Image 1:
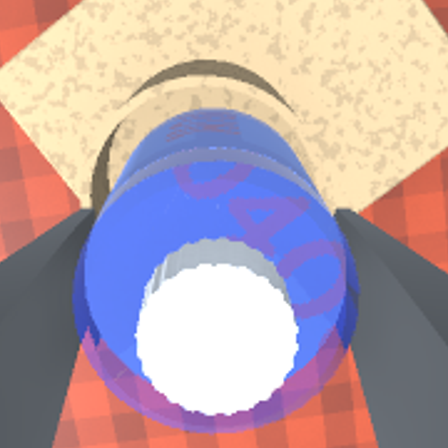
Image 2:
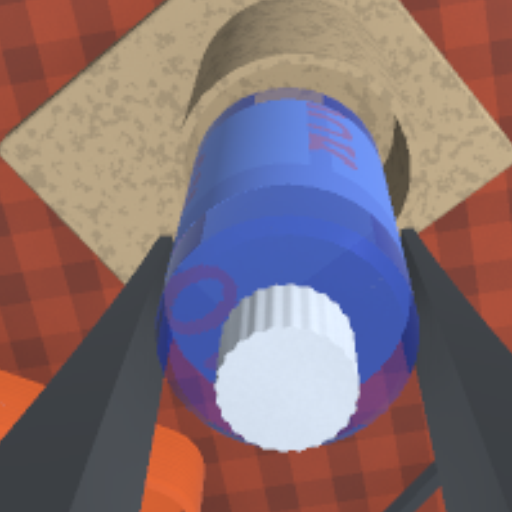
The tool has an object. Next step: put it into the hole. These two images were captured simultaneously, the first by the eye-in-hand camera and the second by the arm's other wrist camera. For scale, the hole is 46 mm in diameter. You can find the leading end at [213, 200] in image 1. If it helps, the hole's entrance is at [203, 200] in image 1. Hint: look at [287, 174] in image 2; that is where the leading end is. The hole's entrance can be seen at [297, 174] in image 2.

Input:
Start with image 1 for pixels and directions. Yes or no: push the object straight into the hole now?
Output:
Yes. It's lined up and straight, so slide it straight in.
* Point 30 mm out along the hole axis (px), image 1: [201, 236]
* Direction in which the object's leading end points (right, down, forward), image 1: [0.00, -0.26, 0.97]
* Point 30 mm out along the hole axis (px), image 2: [299, 233]
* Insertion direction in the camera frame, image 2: [0.00, -0.34, 0.94]
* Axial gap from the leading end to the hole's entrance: 0 mm
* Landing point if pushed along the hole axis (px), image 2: [287, 174]
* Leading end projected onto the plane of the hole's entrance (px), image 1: [213, 200]
